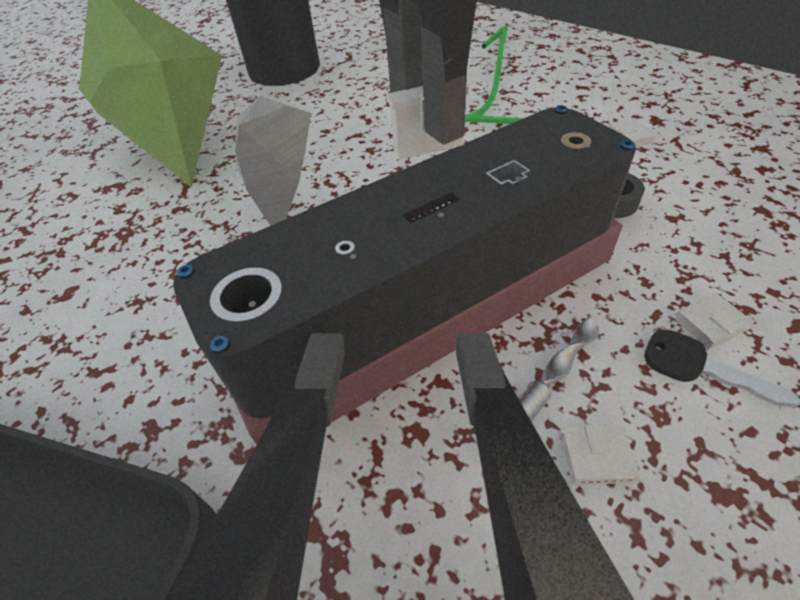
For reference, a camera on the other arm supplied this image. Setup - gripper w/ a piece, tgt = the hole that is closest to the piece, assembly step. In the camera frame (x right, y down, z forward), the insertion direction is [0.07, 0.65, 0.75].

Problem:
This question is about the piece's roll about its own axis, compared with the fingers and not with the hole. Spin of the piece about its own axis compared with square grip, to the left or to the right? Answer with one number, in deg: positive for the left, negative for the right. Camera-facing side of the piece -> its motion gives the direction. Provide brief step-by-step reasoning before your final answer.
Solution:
Across its lower end, its midline runs from [396, 156] to [460, 141]
Square in the fingers, that would run from [400, 160] to [456, 137]
So it's rolled about 15° to the left
=> 15
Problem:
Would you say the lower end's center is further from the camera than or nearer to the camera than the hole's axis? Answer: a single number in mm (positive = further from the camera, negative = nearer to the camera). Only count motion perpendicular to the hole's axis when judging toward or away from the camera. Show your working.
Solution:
Lower end at [428, 148], hole at [431, 207]
Gap along the axis ≈ 24.5 mm
Pushed straight in, it lands at [430, 212]
Its miss has a component of 5.4 px nearer to the camera
Scale that way ≈ 1.86 px/mm
Offset = 5.4 / 1.86 = 2.9 mm
=> -2.9
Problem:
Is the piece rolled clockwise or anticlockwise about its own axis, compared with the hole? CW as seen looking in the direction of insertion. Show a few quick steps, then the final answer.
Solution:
Across its lower end, its midline runs from [396, 156] to [460, 141]
Matched to the hole, that would run from [400, 160] to [456, 137]
So it's rolled about 15° clockwise
=> Clockwise
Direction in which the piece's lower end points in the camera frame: [0.06, 0.65, 0.76]
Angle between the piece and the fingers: 1°
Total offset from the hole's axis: 2.9 mm
